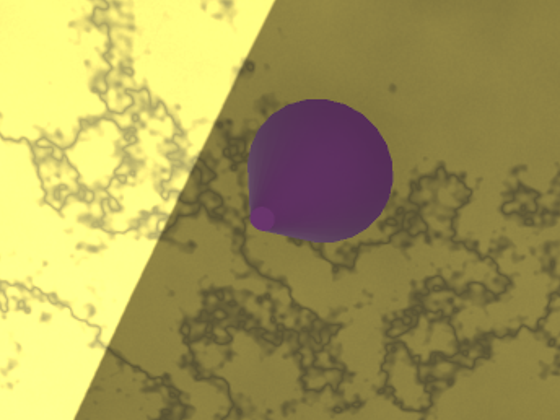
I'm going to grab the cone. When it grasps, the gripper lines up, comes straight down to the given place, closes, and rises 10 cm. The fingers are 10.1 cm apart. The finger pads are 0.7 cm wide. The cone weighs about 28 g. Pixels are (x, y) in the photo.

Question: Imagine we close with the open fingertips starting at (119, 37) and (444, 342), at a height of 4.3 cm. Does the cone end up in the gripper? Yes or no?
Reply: Yes
